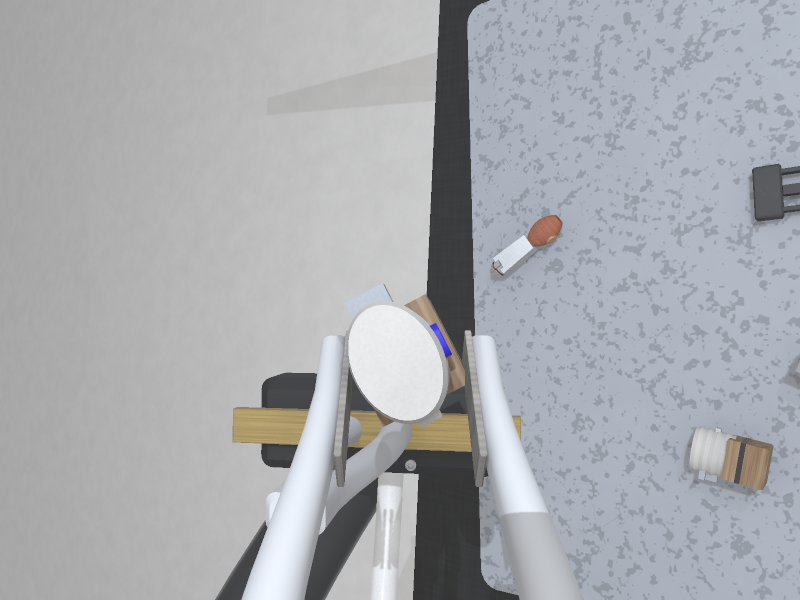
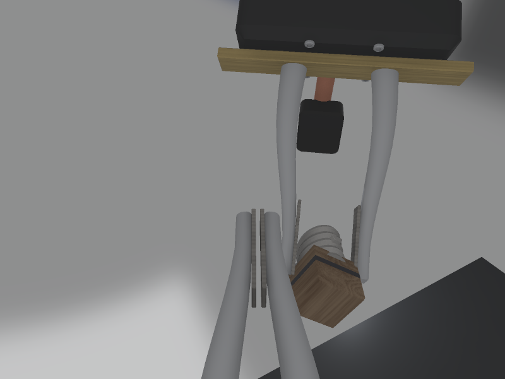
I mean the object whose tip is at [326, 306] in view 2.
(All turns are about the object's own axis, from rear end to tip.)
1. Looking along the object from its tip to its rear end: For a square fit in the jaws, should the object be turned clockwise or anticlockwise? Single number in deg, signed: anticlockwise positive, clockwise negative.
27

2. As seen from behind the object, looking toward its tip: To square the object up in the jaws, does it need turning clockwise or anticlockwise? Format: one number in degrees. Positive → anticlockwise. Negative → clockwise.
-27

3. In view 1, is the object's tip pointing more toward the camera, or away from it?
away

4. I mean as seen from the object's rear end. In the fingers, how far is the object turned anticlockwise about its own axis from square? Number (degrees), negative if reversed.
27
